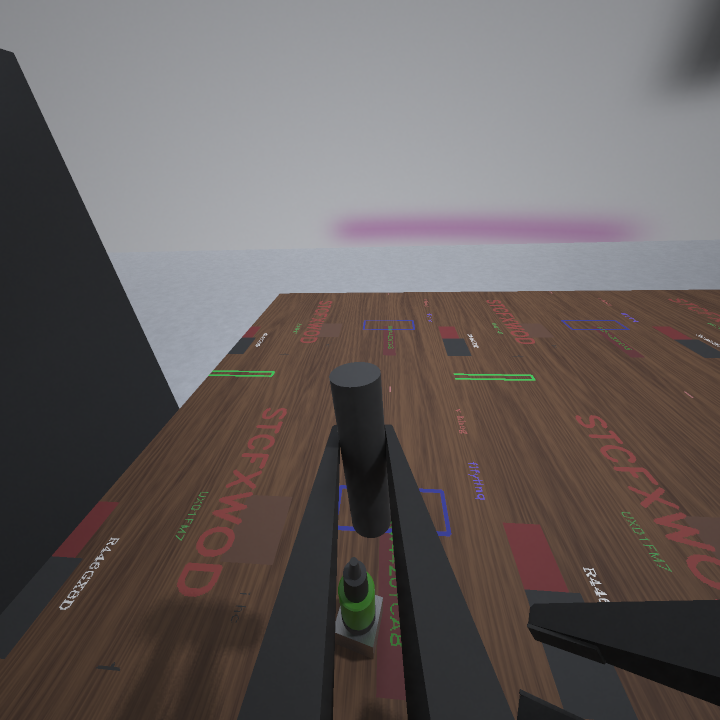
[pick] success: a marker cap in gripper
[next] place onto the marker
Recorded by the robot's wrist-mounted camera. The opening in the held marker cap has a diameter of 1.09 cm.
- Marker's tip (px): x=353, y=561
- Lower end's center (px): x=371, y=519
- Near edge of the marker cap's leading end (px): x=373, y=538
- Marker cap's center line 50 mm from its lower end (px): x=357, y=393
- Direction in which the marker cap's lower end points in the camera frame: [0.09, 0.89, 0.44]
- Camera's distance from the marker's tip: 13.6 cm
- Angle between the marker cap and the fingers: 100 degrees
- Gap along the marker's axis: 25 mm
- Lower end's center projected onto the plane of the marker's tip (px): x=372, y=556

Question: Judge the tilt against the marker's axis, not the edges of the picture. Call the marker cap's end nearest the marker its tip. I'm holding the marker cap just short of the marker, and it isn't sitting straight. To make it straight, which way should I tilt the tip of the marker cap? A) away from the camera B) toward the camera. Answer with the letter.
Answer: A

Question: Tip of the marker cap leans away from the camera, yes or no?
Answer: No

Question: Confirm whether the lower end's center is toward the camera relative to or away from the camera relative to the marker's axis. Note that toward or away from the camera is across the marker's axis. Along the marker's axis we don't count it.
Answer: Away

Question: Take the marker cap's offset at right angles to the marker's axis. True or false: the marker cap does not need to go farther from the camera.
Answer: True

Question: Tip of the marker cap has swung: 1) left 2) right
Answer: 2

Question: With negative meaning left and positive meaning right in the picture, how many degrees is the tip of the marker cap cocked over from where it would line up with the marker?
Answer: 3°

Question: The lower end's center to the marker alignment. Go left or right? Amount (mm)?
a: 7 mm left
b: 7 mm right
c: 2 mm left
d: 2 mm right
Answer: a
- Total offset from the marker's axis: 7 mm
